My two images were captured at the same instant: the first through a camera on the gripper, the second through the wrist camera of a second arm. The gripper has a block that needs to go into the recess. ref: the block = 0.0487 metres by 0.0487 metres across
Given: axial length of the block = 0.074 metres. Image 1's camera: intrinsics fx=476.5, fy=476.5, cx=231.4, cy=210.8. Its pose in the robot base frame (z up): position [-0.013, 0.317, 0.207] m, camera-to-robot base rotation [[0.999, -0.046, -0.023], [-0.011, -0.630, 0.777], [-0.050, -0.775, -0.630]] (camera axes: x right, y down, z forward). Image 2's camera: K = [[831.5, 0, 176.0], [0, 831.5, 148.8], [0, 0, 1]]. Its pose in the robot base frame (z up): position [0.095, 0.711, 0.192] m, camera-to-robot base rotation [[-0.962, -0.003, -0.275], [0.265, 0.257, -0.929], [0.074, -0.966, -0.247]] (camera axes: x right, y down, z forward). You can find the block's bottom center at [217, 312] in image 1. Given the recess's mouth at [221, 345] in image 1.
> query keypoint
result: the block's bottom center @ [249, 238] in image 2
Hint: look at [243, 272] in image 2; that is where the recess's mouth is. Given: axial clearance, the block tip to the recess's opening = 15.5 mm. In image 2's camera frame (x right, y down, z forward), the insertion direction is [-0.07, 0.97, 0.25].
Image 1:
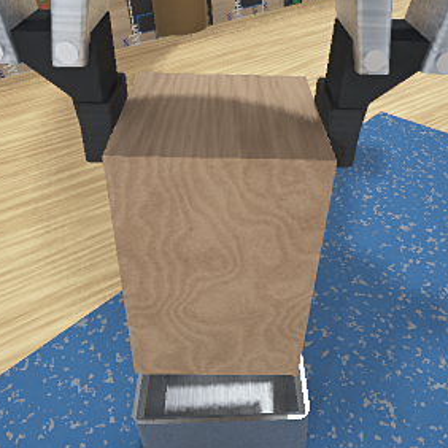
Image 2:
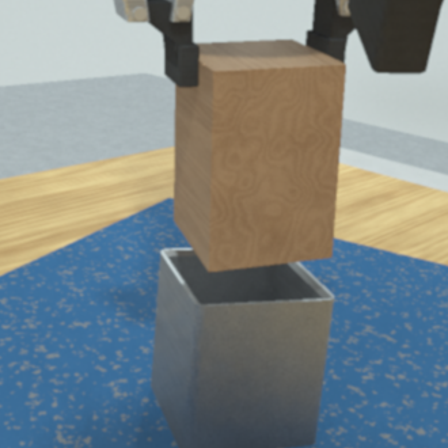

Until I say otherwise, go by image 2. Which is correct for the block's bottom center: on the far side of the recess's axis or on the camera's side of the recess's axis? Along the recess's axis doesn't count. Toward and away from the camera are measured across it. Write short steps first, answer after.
Image 2: bottom at [249, 238], recess at [243, 272]
Image 1: bottom at [217, 312], recess at [221, 345]
Let g be the gap along the axis, d the offset away from image 2's camera, and s the offset to the right in image 2
s ≈ 0.9 mm
In image 2 it looks 13.7 mm out along the axis: 0.93 g + 0.38 d = 13.7
In image 1 it looks 10.6 mm out along the axis: 0.58 g - 0.72 d + 0.38 s = 10.6
Solving: g = 15.5 mm, d = -1.8 mm
Final answer: camera's side

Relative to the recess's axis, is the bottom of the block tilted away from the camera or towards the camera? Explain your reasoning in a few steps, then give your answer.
If it were straight, the block would be seen about 70° from end-on
It's seen about 66° from end-on
Its back end leans 70 - 66 = 4° towards the camera, so its bottom points away from the camera
Final answer: away

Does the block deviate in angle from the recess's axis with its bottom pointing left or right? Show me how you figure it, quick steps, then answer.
Bottom at [249, 238]
50 mm back along its center line: [253, 117]
If it were straight, that would be at [261, 115]
The difference has a component of 7.4 px left
At about 2.65 px/mm, that's 7.4 / 2.65 = 2.8 mm
Its back end leans asin(2.8 / 50) = 3° that way, so its bottom points right
Final answer: right

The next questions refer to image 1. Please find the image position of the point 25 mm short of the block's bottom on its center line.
[218, 257]

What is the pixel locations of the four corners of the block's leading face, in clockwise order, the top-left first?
[154, 263], [282, 265], [297, 375], [134, 374]

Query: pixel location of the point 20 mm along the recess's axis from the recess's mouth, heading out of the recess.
[217, 308]

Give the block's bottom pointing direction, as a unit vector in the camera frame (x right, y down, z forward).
[-0.03, 0.81, 0.59]

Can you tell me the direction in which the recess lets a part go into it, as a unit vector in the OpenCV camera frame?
[0.05, 0.78, 0.63]

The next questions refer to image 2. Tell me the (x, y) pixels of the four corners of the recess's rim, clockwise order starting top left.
[168, 251], [277, 248], [326, 296], [202, 302]

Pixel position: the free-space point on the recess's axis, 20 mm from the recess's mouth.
[248, 226]

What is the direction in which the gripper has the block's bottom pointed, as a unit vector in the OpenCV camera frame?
[-0.01, 0.95, 0.31]

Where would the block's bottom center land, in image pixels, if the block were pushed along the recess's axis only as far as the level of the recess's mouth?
[245, 274]

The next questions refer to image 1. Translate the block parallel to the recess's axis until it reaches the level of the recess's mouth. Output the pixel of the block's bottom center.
[220, 340]
